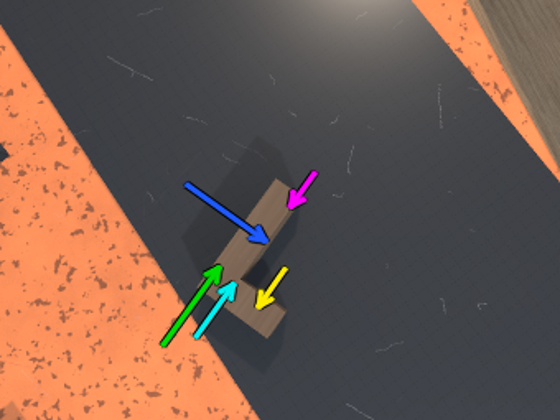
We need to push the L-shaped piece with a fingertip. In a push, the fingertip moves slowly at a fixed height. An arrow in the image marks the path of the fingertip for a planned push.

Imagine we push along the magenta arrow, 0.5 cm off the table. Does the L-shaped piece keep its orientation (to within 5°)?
Yes
